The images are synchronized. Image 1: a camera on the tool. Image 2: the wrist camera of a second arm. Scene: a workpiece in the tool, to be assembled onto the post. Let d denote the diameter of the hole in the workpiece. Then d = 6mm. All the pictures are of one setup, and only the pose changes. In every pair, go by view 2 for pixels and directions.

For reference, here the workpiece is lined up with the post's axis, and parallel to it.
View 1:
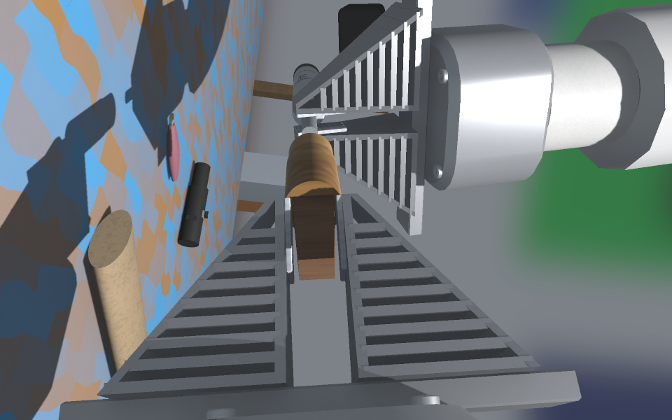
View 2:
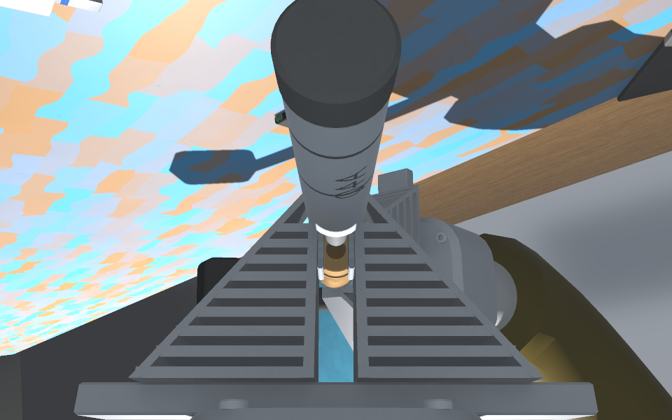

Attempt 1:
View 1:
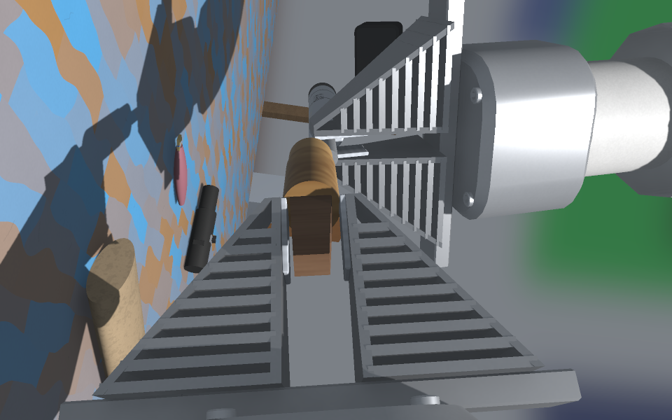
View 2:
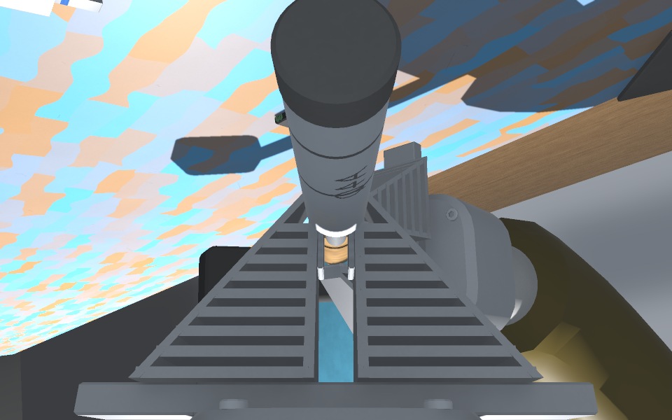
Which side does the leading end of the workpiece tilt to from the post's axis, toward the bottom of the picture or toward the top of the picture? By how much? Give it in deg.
0.0 deg
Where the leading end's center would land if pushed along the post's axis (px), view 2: (334, 215)
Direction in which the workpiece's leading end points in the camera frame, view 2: [0.00, -0.26, -0.97]
